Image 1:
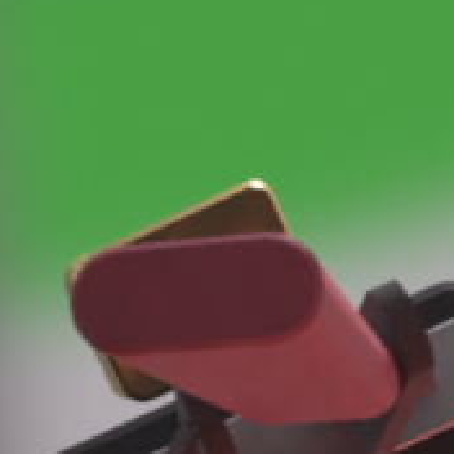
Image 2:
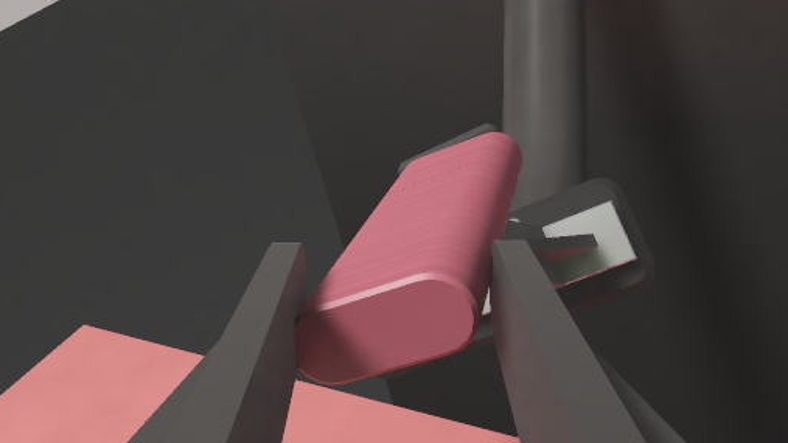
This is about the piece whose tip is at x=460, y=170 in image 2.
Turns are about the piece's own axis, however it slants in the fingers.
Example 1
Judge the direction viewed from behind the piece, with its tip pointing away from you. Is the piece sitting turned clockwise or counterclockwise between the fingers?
Counterclockwise
